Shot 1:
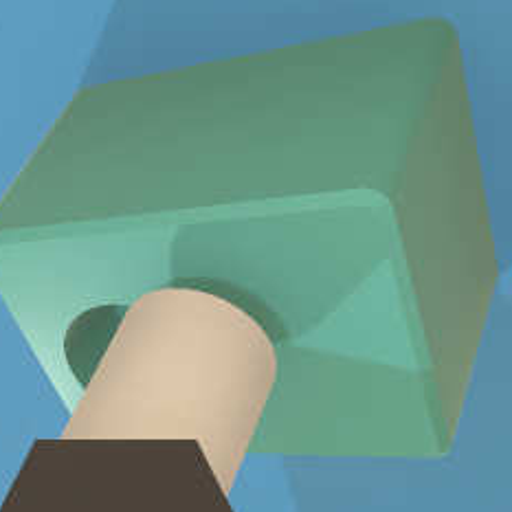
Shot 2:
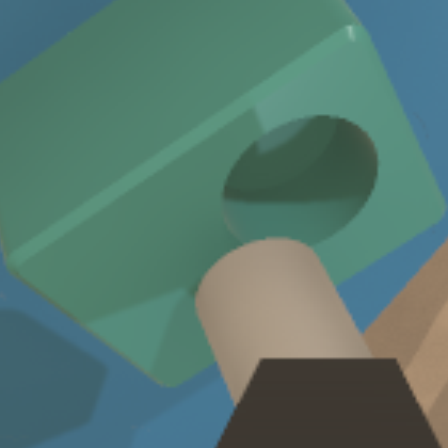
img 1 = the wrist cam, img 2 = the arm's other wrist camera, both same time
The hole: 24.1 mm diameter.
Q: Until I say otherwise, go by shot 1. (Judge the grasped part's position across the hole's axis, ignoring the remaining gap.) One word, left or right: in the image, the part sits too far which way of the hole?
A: right
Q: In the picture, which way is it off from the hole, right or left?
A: right
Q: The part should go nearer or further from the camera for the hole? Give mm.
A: Further, 14.8 mm.
